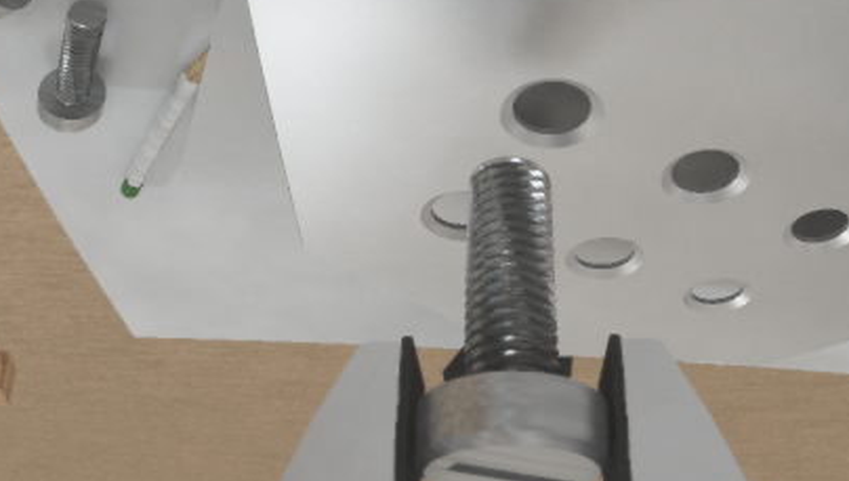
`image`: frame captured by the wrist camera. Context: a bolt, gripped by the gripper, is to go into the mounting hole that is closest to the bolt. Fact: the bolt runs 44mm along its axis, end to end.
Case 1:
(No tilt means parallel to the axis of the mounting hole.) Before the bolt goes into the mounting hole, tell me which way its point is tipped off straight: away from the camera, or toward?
Away

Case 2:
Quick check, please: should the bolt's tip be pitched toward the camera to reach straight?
Yes

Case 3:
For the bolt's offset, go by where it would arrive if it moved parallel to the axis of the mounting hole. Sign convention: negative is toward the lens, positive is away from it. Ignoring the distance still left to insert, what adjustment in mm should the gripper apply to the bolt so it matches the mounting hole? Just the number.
3.8

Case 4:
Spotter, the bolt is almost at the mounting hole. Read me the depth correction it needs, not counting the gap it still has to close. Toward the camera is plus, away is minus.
-3.8 mm

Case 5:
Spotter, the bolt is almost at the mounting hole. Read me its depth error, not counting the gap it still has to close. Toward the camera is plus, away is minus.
+3.8 mm

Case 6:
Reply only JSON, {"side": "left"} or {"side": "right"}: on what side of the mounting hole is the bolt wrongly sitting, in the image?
{"side": "left"}

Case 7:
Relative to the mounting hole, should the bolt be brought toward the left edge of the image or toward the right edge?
It should be brought toward the right edge.

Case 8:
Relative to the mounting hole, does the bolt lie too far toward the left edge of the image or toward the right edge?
It lies too far toward the left edge.
